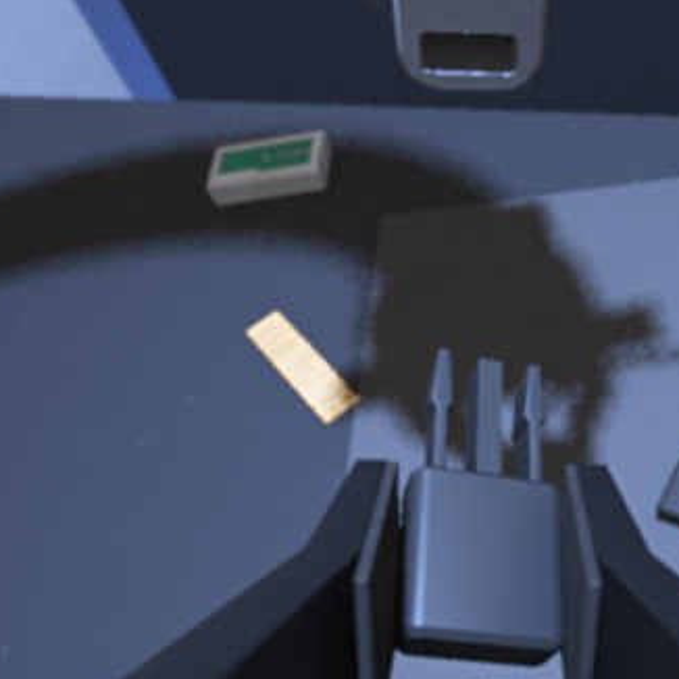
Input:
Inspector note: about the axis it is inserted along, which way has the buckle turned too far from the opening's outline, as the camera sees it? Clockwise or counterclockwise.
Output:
clockwise
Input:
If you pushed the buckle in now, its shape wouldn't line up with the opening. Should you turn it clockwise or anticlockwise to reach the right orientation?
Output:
Turn it anticlockwise.
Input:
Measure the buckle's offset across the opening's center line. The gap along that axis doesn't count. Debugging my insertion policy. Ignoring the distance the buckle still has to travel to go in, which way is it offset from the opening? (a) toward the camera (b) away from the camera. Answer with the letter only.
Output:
b
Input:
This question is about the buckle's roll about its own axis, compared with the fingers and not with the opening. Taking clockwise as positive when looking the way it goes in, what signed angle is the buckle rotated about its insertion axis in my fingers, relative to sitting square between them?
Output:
15°
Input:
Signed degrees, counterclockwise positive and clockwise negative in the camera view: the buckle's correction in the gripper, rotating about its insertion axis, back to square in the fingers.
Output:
15°
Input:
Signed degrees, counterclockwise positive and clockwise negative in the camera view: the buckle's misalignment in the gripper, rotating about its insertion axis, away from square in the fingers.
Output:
-15°
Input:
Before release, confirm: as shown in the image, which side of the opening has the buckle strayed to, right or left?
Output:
Right
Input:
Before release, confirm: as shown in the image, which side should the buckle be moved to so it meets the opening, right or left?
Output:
Left
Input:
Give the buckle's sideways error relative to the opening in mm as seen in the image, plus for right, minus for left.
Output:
+4.2 mm
